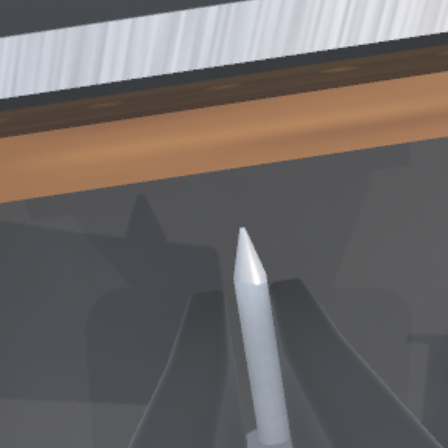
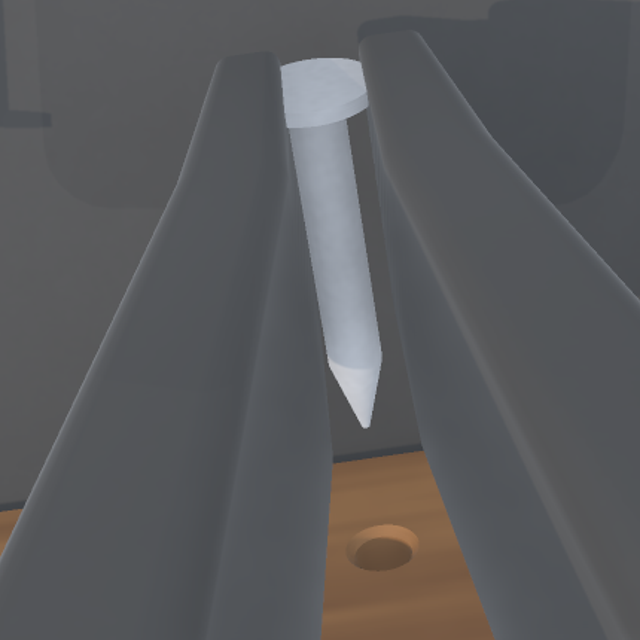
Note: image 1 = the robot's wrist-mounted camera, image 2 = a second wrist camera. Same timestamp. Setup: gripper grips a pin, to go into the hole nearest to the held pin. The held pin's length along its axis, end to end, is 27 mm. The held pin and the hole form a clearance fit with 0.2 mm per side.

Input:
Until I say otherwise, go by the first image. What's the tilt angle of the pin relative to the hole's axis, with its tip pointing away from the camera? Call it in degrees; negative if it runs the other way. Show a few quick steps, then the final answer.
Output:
Tip at [242, 227]
20 mm back along its center line: [267, 391]
If it were straight, that would be at [265, 386]
The difference has a component of 5.7 px nearer to the camera
At about 3.49 px/mm, that's 5.7 / 3.49 = 1.6 mm
Its tail end leans asin(1.6 / 20) = 5° that way, so its tip points further from the camera
Answer: 5
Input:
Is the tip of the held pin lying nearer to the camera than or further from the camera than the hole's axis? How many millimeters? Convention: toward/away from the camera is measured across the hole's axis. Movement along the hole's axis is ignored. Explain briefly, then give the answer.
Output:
The first image: tip at [242, 227], hole at [230, 140]
The second image: tip at [365, 425], hole at [382, 547]
Let g be the gap along the axis, d the offset away from the first image's camera, and s the offset to the right in the first image
s ≈ -0.1 mm
In the first image it looks 9.8 mm out along the axis: 0.99 g - 0.15 d = 9.8
In the second image it looks 8.5 mm out along the axis: 0.81 g + 0.59 d = 8.5
Solving: g = 10.0 mm, d = 0.7 mm
Answer: further, 0.7 mm
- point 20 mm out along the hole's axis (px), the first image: [255, 311]
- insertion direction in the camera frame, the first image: [-0.14, -0.93, -0.33]
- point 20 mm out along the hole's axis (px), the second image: [346, 306]
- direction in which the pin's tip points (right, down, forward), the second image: [0.15, 0.90, 0.41]
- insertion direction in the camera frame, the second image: [0.14, 0.93, 0.33]
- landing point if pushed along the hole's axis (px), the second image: [383, 542]
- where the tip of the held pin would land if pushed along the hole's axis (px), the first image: [229, 139]
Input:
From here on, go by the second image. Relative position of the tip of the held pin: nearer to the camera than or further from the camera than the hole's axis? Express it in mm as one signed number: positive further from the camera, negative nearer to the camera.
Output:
0.6
